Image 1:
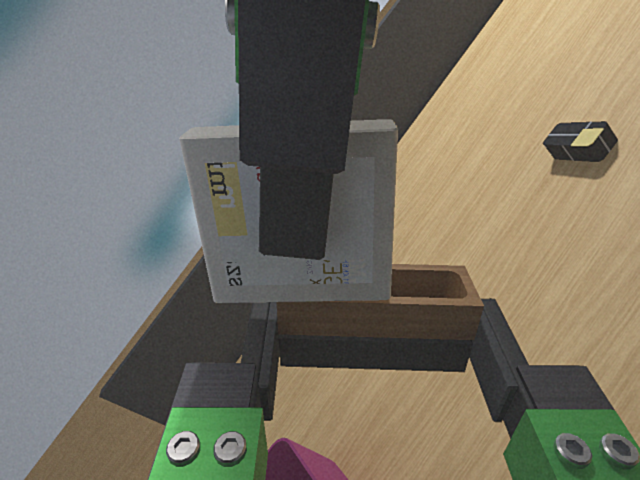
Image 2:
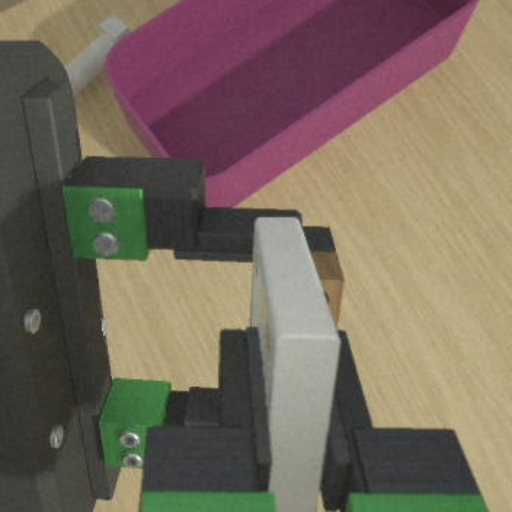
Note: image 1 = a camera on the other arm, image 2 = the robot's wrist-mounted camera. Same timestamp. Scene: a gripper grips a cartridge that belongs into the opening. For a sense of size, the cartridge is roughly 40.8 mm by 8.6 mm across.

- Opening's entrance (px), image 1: (376, 281)
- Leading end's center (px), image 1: (302, 291)
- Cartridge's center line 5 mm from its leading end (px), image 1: (300, 273)
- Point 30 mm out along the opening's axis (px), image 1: (388, 169)
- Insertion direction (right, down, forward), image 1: [-0.01, 0.85, 0.52]
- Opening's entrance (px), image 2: (294, 369)
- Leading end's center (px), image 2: (271, 306)
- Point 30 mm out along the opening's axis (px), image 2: (307, 484)
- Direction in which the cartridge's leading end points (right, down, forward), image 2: [0.01, -0.45, 0.89]
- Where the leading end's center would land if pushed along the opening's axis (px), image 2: (270, 302)
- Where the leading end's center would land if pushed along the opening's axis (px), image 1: (302, 296)
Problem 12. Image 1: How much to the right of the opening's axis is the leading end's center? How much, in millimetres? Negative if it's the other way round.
-17.9
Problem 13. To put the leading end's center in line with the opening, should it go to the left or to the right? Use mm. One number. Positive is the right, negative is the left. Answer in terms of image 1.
17.9
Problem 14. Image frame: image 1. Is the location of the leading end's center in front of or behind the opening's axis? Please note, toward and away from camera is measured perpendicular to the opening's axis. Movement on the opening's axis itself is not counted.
In front
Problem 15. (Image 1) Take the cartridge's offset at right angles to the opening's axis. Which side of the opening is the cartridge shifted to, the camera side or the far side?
The camera side, 7.2 mm.
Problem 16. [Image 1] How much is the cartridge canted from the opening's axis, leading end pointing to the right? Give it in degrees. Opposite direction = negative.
3
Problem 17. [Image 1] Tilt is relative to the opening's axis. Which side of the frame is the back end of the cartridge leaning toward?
Left
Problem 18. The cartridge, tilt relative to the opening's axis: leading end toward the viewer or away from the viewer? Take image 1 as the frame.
Toward
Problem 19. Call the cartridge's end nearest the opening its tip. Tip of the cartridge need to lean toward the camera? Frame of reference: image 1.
No
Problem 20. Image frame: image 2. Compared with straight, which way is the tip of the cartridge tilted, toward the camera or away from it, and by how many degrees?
Away from the camera, 3°
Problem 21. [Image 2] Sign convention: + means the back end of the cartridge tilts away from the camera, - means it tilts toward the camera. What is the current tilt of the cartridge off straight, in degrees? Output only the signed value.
-3
